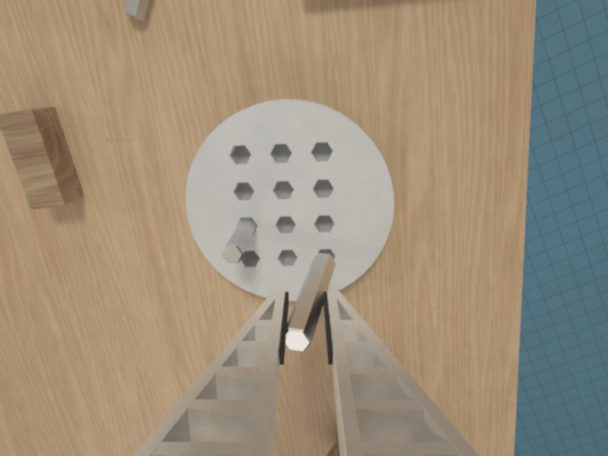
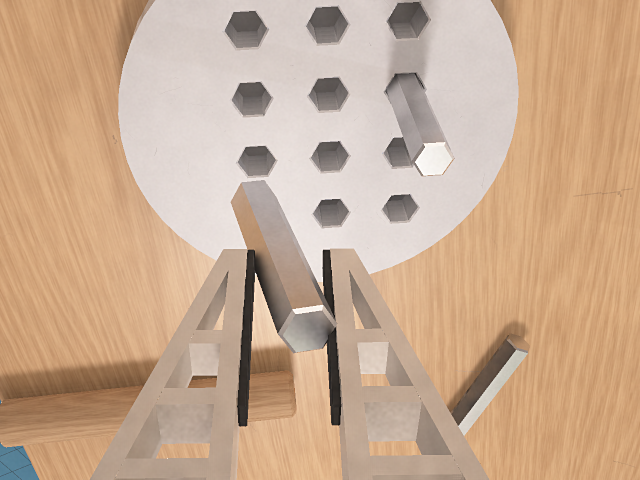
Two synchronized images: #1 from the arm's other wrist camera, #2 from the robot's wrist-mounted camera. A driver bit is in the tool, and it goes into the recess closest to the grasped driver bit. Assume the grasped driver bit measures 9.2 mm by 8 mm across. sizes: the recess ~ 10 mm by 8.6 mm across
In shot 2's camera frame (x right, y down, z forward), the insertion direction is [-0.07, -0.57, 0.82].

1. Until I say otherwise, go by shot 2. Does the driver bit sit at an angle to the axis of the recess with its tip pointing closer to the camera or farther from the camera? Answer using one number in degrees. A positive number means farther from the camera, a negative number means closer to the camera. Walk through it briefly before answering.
Tip at (253, 198)
30 mm back along its center line: (285, 275)
If it were straight, that would be at (254, 294)
The difference has a component of 16.1 px closer to the camera
At about 4.72 px/mm, that's 16.1 / 4.72 = 3.4 mm
Its tail end leans asin(3.4 / 30) = 7° that way, so its tip points farther from the camera
So: 7

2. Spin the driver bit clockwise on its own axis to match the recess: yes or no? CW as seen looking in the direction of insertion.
No

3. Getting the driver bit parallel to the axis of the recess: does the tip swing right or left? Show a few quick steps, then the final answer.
Tip at (253, 198)
30 mm back along its center line: (285, 275)
If it were straight, that would be at (254, 294)
The difference has a component of 30.8 px right
At about 6.04 px/mm, that's 30.8 / 6.04 = 5.1 mm
Its tail end leans asin(5.1 / 30) = 10° that way, so its tip points left
So: Right

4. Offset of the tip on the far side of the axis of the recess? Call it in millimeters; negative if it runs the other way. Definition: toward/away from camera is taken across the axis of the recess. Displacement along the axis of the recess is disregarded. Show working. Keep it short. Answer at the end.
Shot 2: tip at (253, 198), recess at (251, 99)
Shot 1: tip at (324, 261), recess at (324, 224)
Let g be the gap along the axis, d the offset away from shot 2's camera, and s the offset to the right in shot 2
s ≈ -0.1 mm
In shot 2 it looks 19.2 mm out along the axis: 0.42 g + 0.91 d = 19.2
In shot 1 it looks 14.5 mm out along the axis: 0.33 g - 0.95 d - 0.01 s = 14.5
Solving: g = 45.0 mm, d = 0.4 mm
So: 0.4
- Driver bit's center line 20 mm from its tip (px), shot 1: (313, 290)
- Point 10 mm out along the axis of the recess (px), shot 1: (324, 231)
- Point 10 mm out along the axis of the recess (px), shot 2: (251, 117)
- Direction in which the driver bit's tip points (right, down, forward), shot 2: [-0.24, -0.46, 0.85]
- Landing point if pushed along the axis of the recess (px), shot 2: (251, 100)
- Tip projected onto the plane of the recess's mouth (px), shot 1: (324, 223)

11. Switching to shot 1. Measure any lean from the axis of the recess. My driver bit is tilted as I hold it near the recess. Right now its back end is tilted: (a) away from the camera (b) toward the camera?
a

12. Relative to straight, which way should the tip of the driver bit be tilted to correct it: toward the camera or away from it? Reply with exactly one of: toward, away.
away
